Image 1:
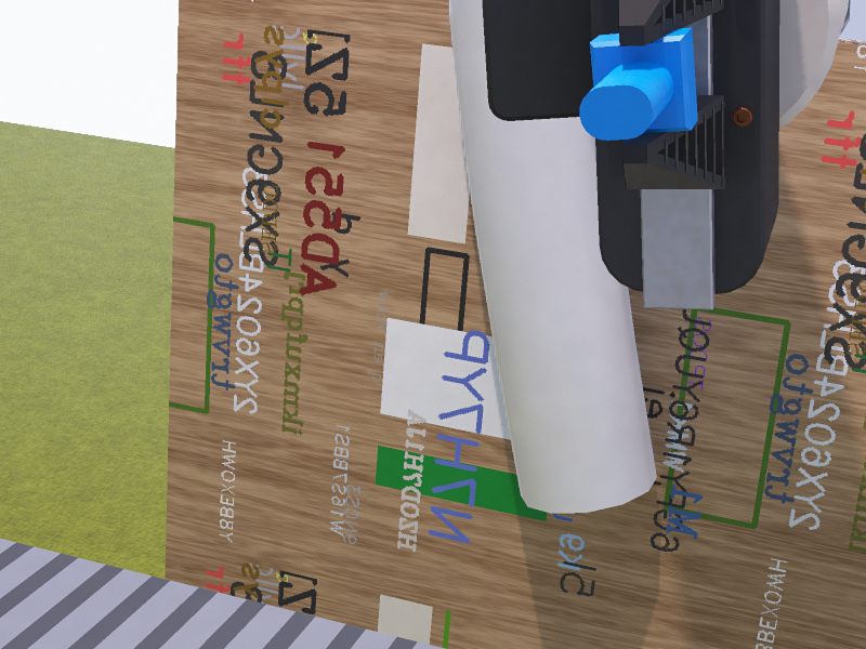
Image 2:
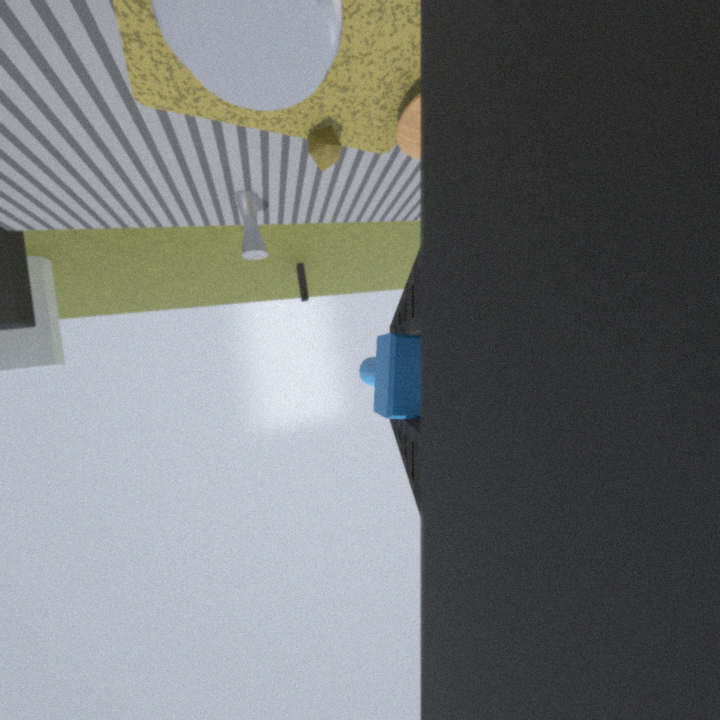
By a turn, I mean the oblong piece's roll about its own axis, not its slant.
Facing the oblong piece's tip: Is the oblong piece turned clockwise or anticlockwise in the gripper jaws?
Anticlockwise
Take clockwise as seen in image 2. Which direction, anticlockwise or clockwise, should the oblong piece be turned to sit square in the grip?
Anticlockwise
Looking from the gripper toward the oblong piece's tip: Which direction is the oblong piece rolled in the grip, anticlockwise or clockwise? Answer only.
Clockwise
